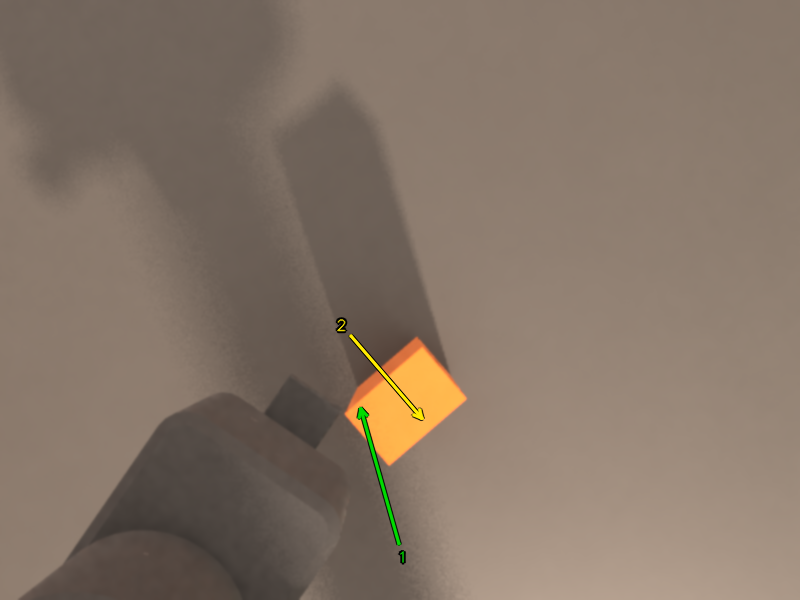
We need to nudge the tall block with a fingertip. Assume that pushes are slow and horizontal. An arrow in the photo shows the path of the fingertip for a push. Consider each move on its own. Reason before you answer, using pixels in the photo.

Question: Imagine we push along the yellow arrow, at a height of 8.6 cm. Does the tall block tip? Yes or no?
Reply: Center of mass: (404, 392)
Path: (350, 335) to (421, 418)
The push is 8.6 cm up, and the edge of the base is 1.1 cm past the center of mass.
Tipping takes table friction over about 0.1, and most tables have more.
Answer: Yes

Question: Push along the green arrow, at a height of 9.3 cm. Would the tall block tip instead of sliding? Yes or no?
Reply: Center of mass: (404, 392)
Path: (398, 543) to (360, 408)
The push is 9.3 cm up, and the edge of the base is 2.0 cm past the center of mass.
Tipping takes table friction over about 0.2, and most tables have more.
Answer: Yes
